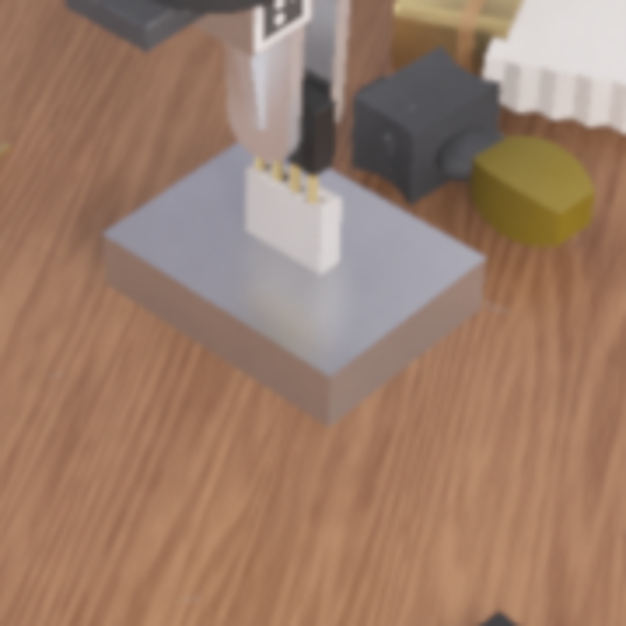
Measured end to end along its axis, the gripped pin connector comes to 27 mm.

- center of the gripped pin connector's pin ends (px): [286, 185]
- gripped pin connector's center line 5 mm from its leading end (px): [286, 167]
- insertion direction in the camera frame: [0.04, 0.78, 0.63]

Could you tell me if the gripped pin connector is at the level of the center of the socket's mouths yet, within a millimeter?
yes
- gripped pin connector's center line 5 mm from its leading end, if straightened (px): [286, 166]
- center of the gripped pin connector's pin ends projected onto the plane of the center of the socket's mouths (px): [286, 186]

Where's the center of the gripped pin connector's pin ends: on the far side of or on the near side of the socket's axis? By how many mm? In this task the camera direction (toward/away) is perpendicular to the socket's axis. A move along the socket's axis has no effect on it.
near side, 1.6 mm
